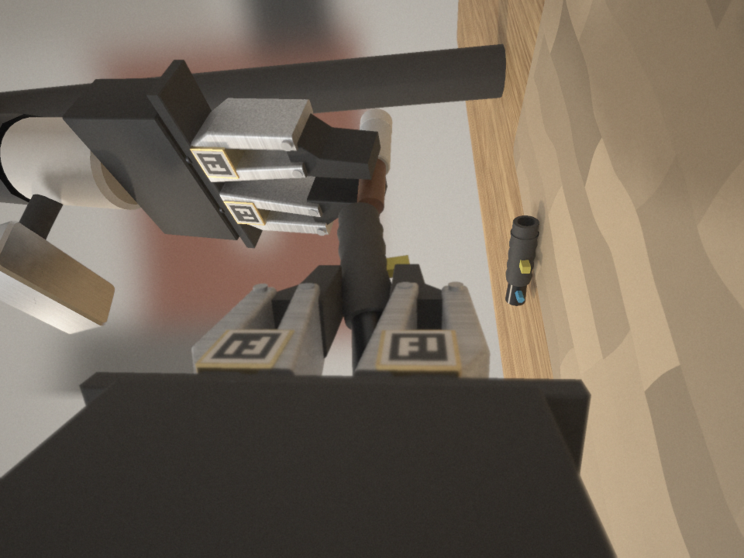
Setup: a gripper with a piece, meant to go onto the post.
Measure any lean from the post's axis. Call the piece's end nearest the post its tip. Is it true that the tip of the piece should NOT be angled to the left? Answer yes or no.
yes
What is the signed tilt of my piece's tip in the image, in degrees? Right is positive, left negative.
-8°
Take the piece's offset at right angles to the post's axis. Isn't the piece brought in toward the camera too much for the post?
No
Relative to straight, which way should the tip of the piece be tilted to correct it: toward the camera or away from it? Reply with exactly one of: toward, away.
toward
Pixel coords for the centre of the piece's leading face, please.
(358, 216)
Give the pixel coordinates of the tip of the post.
(370, 207)
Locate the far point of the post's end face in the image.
(369, 216)
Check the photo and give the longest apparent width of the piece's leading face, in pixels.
41 px
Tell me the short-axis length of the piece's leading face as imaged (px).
28 px
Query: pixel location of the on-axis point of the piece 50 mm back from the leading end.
(369, 316)
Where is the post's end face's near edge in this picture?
(371, 197)
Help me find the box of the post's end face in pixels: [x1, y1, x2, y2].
[356, 197, 384, 216]
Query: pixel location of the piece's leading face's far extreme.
(357, 230)
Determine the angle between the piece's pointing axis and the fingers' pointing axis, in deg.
37°
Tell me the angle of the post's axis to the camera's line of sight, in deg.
49°
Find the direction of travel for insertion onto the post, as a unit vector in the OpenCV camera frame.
[0.05, -0.85, 0.53]
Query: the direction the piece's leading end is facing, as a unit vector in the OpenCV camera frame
[-0.10, -0.81, 0.58]
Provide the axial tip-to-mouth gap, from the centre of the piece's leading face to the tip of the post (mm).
3 mm
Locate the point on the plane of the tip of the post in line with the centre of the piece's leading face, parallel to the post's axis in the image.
(359, 211)
